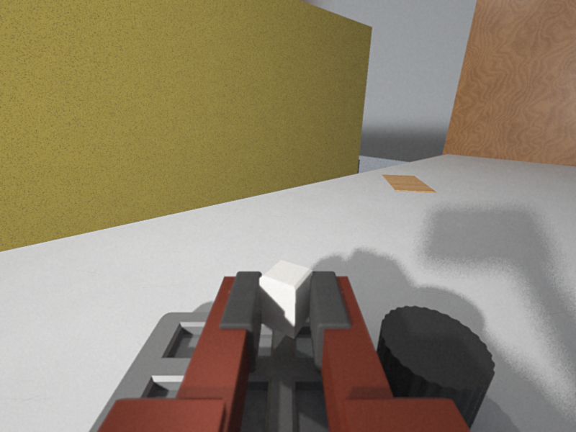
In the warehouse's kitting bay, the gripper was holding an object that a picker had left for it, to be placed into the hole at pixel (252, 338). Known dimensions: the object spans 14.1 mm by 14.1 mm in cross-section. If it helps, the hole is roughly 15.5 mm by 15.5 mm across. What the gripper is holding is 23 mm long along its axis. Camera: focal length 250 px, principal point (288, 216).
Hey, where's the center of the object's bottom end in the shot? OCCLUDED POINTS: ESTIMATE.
(286, 320)
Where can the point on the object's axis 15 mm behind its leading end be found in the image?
(286, 289)
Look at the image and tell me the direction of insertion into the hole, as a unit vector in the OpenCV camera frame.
[0.00, 0.93, 0.37]
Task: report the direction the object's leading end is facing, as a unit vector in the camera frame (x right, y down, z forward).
[0.00, 0.93, 0.37]
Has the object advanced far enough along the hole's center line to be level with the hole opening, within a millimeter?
No
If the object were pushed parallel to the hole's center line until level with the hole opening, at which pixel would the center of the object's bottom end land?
(287, 339)
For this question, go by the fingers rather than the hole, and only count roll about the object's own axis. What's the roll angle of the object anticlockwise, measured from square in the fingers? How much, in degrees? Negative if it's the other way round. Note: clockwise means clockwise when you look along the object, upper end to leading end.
-30
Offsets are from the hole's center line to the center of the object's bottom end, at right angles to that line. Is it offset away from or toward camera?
Toward
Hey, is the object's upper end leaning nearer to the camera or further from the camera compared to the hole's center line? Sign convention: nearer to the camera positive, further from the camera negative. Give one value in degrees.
0
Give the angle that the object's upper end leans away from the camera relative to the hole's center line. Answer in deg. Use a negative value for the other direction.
0
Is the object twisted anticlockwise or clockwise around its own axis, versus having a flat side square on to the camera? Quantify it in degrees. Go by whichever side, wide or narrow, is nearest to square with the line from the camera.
Clockwise, 30°
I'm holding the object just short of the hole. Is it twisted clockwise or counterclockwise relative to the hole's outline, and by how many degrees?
Clockwise, 30 degrees.
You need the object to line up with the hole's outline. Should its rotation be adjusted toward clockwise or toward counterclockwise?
It should be adjusted toward counterclockwise.
